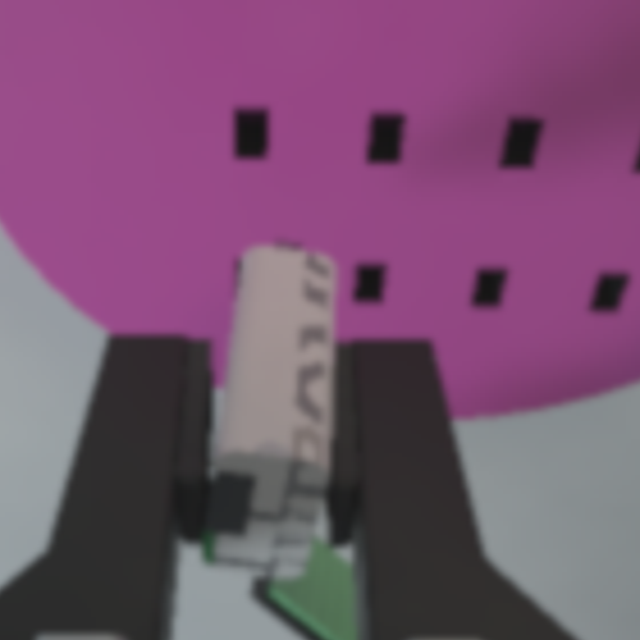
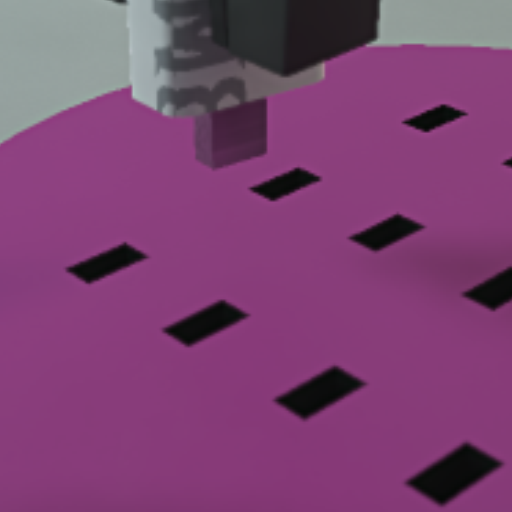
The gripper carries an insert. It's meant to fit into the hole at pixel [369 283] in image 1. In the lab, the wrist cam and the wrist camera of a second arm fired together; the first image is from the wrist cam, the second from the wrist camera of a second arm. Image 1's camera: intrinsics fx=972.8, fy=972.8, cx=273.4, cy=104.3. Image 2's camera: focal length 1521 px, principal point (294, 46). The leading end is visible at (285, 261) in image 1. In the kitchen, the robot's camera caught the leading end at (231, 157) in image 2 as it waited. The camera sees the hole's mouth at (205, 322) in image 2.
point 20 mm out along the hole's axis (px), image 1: (376, 415)
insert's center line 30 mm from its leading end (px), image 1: (263, 495)
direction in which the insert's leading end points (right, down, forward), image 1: [0.07, -0.58, 0.81]
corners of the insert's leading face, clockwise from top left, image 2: (195, 160), (249, 144), (267, 154), (212, 170)
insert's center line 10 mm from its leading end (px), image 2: (228, 65)
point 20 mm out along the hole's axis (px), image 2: (197, 131)
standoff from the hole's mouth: 8.9 mm
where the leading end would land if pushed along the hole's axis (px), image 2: (234, 233)
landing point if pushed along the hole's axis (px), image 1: (287, 207)
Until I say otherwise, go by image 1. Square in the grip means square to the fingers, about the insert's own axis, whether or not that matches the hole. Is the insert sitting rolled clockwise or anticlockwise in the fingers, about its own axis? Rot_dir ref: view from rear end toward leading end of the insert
clockwise
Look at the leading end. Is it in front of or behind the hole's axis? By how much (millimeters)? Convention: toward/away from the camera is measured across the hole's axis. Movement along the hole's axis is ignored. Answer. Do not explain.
in front, 13.8 mm
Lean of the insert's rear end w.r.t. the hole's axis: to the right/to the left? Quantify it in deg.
left, 2°
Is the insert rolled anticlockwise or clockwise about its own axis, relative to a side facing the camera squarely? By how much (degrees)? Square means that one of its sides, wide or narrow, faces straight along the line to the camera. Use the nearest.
Can't tell exactly from this view: probably between 8° clockwise and 23° anticlockwise. I'd look again from closer, or from another side.
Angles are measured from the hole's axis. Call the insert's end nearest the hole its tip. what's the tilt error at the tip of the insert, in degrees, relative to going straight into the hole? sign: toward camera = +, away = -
-2°
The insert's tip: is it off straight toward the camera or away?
Away, by 2°.
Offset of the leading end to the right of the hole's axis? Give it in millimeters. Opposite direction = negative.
-10.3
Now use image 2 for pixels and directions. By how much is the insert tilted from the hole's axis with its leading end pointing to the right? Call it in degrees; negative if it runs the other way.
0
